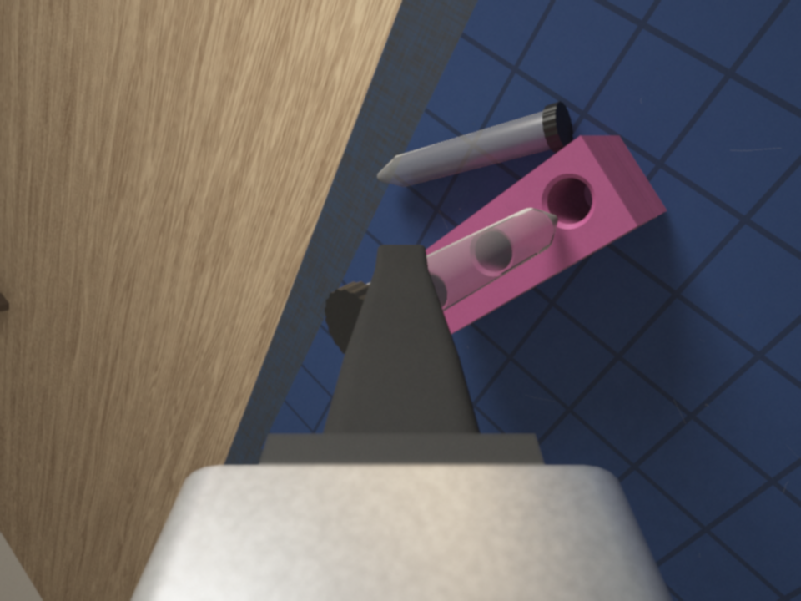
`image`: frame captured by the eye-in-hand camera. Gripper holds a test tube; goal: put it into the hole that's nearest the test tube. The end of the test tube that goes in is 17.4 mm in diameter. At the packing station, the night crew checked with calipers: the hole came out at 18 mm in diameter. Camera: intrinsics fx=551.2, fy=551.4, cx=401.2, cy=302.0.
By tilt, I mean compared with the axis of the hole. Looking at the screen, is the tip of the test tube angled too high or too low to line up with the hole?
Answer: Too high

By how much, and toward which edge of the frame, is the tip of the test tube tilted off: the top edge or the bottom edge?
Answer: 6° toward the top edge

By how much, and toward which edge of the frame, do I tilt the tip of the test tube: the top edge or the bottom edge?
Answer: 6° toward the bottom edge

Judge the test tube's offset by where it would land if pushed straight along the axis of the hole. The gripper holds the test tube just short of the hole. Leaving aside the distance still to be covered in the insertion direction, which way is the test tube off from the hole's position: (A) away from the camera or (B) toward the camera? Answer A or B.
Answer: A

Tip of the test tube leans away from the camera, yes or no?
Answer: No

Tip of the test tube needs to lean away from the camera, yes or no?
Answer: Yes

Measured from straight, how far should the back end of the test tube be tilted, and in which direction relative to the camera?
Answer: 10°, toward the camera

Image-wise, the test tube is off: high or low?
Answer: Low
